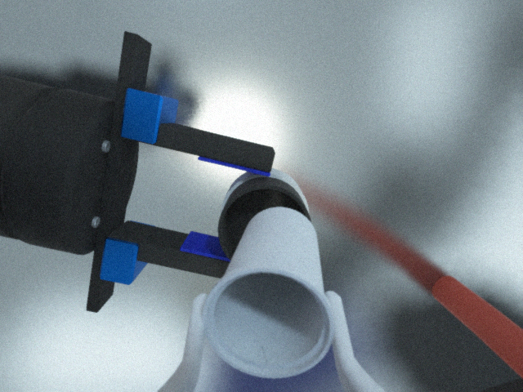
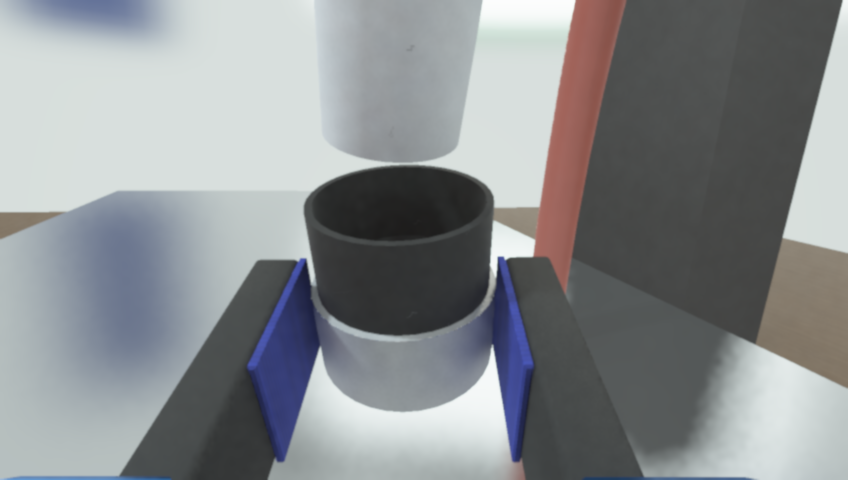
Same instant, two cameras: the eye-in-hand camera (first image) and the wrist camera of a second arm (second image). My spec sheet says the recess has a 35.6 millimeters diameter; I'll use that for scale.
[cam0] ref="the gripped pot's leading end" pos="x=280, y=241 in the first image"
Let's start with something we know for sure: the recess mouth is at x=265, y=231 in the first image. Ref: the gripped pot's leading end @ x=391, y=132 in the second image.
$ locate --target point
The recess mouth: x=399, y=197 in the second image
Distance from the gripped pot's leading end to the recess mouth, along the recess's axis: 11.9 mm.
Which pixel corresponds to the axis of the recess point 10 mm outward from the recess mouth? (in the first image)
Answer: x=265, y=239
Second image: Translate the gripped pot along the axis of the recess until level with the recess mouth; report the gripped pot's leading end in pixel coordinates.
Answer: x=394, y=187
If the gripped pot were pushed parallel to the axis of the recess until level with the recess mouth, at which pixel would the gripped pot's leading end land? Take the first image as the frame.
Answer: x=278, y=231
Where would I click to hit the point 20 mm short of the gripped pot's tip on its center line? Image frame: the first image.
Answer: x=275, y=268
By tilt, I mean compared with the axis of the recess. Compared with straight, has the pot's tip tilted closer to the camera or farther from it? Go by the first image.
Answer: Closer to the camera.
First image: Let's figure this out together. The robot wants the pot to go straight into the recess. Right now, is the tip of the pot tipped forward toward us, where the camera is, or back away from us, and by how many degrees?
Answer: Forward toward us, 5 degrees.
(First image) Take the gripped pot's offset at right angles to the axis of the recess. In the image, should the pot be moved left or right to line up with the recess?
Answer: Left
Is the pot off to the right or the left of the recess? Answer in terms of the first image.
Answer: It's off to the right.
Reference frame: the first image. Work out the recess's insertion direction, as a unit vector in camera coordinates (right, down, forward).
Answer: [0.00, -0.22, 0.97]
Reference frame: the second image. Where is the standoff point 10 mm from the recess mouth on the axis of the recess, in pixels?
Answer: x=396, y=150
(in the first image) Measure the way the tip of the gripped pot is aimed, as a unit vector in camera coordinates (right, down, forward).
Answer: [0.11, -0.32, 0.94]
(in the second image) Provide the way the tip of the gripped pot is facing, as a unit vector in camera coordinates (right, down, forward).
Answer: [-0.10, 0.81, 0.58]
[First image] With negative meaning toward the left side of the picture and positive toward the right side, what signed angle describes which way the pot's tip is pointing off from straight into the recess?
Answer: +7°
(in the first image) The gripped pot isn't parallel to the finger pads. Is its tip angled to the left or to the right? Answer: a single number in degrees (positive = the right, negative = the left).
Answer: 7
